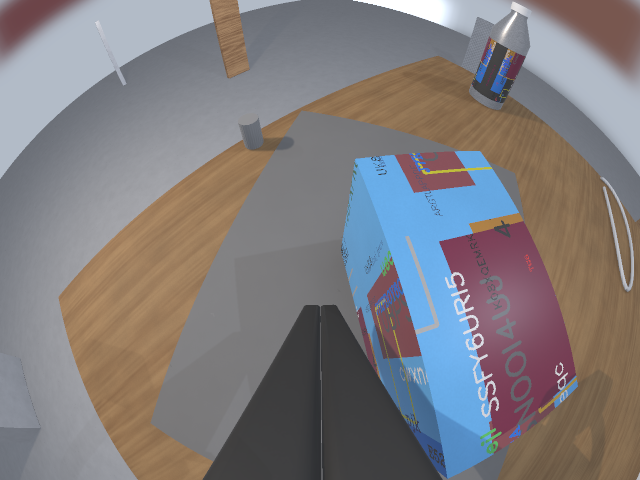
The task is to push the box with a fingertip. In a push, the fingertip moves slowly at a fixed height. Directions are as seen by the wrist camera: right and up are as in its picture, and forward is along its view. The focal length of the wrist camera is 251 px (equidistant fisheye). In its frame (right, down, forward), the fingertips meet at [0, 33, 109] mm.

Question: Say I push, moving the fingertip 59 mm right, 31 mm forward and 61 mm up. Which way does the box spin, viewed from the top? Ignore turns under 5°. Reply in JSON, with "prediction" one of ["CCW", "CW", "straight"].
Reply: {"prediction": "CW"}
